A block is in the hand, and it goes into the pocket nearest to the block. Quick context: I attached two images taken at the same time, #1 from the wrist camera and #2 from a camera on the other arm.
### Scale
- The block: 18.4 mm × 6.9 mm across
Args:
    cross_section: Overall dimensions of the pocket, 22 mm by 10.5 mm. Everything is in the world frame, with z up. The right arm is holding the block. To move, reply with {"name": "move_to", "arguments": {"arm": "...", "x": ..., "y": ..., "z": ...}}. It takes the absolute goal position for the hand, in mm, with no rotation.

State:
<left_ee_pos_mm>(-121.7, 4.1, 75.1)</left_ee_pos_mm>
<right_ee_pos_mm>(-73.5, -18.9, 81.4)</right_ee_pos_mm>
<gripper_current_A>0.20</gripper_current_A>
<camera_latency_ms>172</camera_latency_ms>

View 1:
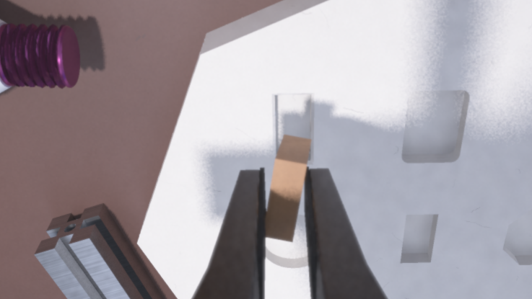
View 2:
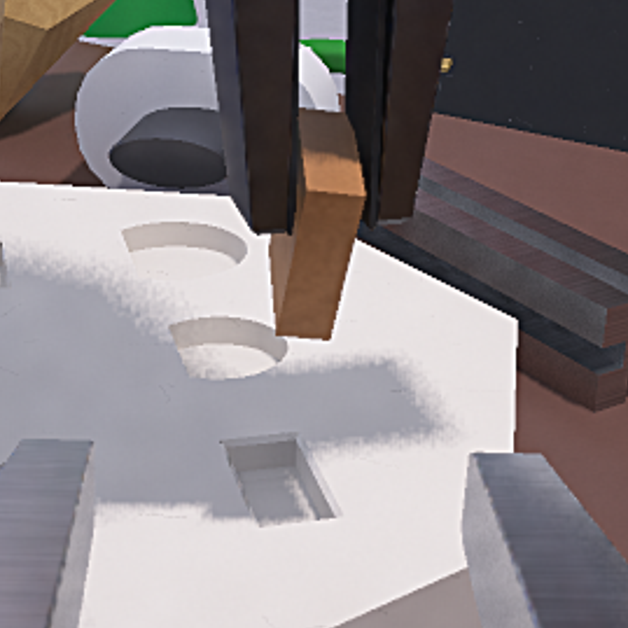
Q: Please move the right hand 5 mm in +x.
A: {"name": "move_to", "arguments": {"arm": "right", "x": -68.5, "y": -18.9, "z": 81.4}}
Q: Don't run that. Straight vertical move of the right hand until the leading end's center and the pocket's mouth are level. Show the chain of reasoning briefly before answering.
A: Now at (-73.5, -18.9, 81.4)
Move by (0.0, 0.0, -29.6)
x: -73.5 + 0.0 = -73.5
y: -18.9 + 0.0 = -18.9
z: 81.4 - 29.6 = 51.8
=> {"name": "move_to", "arguments": {"arm": "right", "x": -73.5, "y": -18.9, "z": 51.8}}
